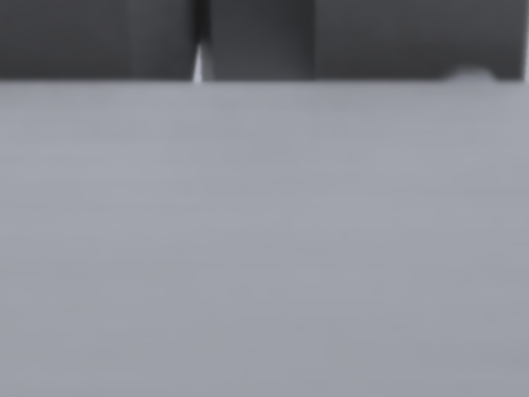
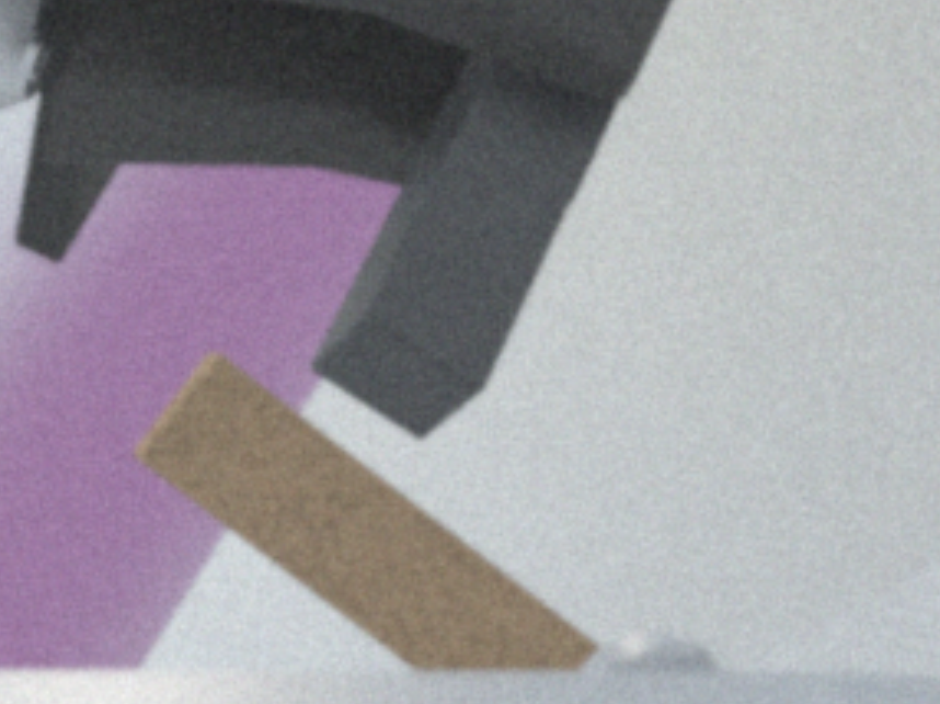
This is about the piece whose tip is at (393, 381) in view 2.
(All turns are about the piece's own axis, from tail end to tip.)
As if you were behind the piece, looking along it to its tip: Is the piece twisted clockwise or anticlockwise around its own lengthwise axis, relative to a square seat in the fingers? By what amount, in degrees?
Anticlockwise, 13.3°
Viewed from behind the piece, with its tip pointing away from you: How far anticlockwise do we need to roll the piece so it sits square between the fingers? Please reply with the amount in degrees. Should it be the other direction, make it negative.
-13.3
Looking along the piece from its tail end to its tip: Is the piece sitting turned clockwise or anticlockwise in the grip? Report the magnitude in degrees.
Anticlockwise, 13.3°
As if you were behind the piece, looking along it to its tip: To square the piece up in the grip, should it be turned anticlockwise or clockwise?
Clockwise
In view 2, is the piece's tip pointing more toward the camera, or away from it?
Toward
